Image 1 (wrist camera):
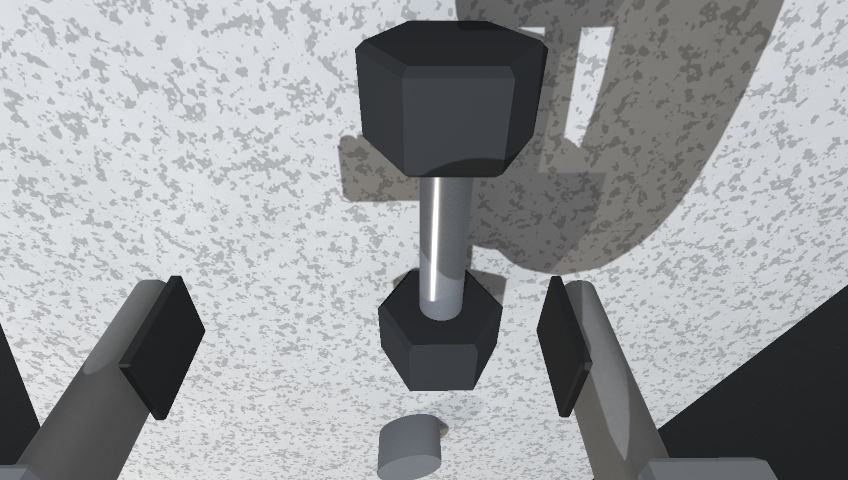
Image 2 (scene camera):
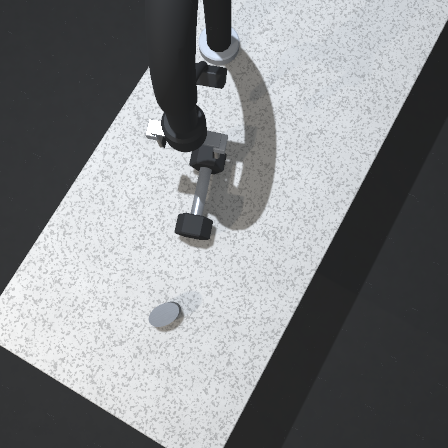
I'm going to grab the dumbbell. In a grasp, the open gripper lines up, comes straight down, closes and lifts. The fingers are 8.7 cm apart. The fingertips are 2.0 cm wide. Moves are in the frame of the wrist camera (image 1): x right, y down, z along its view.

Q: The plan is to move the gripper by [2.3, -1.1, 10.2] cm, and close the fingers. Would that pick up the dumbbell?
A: No.

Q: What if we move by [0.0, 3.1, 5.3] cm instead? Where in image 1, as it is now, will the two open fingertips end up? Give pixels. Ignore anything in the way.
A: [268, 367] and [505, 366]
